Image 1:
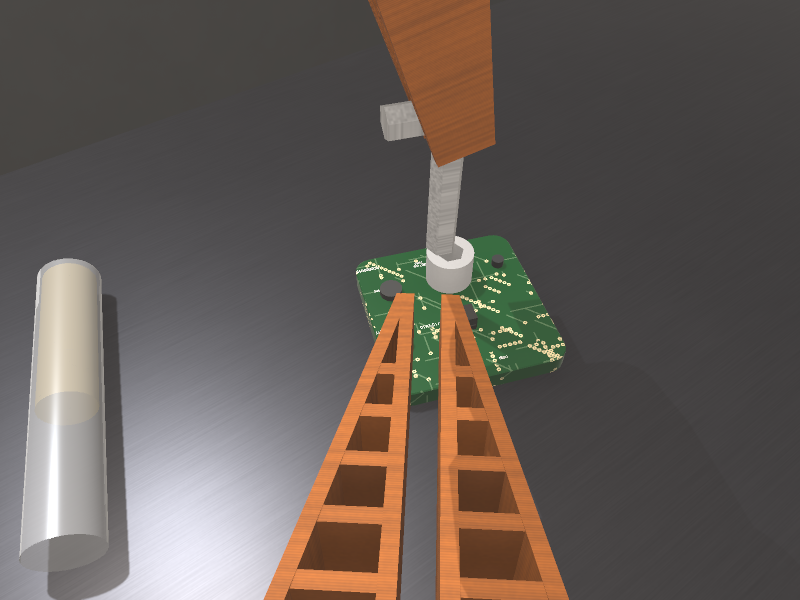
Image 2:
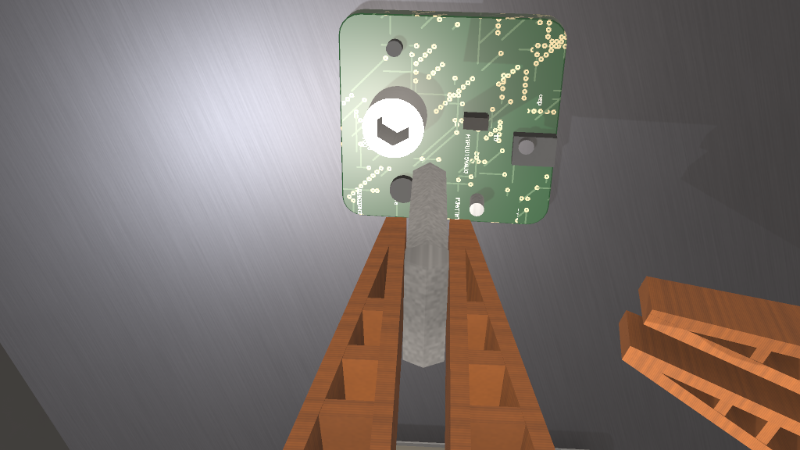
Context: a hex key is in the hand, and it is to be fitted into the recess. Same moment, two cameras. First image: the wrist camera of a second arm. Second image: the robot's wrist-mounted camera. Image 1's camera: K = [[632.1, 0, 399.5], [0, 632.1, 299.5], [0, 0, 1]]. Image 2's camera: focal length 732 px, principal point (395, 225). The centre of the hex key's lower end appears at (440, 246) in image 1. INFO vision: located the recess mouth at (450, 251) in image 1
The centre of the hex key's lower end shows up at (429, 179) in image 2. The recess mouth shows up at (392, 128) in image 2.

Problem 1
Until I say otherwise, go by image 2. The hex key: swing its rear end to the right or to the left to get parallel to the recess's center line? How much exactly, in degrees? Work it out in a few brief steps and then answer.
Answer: Tip at (429, 179)
30 mm back along its center line: (427, 237)
If it were straight, that would be at (418, 237)
The difference has a component of 8.8 px to the right
At about 5.22 px/mm, that's 8.8 / 5.22 = 1.7 mm
Its rear end leans asin(1.7 / 30) = 3° that way, so its tip points to the left
=> Left, 3 degrees

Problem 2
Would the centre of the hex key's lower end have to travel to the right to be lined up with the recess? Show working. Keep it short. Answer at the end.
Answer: Tip at (429, 179), recess at (392, 128)
Gap along the axis ≈ 13.8 mm
Pushed straight in, it lands at (433, 158)
Its miss has a component of 46.7 px to the right
Scale that way ≈ 4.1 px/mm
Offset = 46.7 / 4.1 = 11.4 mm
=> No

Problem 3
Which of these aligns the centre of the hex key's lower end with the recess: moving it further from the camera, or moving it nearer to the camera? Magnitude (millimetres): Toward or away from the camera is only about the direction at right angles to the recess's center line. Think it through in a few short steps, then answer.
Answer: Image 2: tip at (429, 179), recess at (392, 128)
Image 1: tip at (440, 246), recess at (450, 251)
Let g be the gap along the axis, d the offset away from image 2's camera, and s the offset to the right in image 2
s ≈ 11.4 mm
In image 2 it looks 7.8 mm out along the axis: 0.33 g + 0.94 d - 0.09 s = 7.8
In image 1 it looks 1.4 mm out along the axis: 0.71 g - 0.1 d - 0.7 s = 1.4
Solving: g = 13.8 mm, d = 4.5 mm
=> Nearer, 4.5 mm
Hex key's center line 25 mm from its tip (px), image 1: (445, 179)
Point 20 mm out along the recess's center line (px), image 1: (453, 202)
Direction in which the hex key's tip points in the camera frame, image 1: [0.00, 0.61, 0.79]
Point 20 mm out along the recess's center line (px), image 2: (382, 157)
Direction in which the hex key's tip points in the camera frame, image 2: [0.05, -0.43, 0.90]
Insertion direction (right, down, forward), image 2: [0.11, -0.43, 0.90]
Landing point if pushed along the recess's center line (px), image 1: (438, 278)

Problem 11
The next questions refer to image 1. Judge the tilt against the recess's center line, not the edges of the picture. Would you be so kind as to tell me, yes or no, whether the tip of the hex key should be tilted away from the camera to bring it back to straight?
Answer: No

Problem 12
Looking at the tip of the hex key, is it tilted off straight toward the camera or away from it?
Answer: Away

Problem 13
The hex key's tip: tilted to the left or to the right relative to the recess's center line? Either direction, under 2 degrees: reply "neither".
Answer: neither
